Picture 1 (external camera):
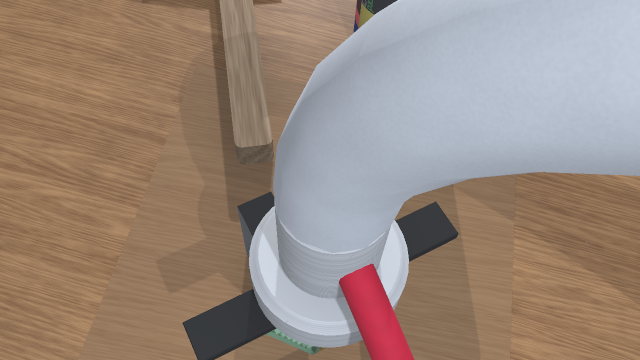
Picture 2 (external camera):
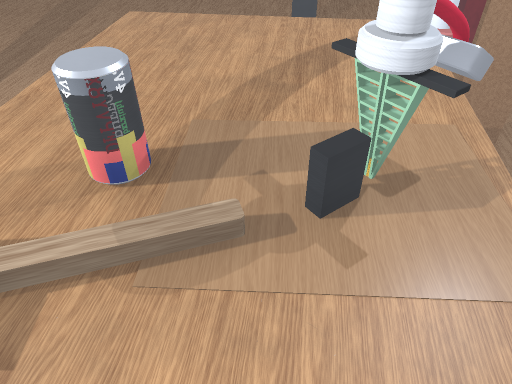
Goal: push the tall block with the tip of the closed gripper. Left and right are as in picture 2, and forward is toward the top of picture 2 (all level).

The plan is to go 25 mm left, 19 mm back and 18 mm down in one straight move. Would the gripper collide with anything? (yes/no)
yes
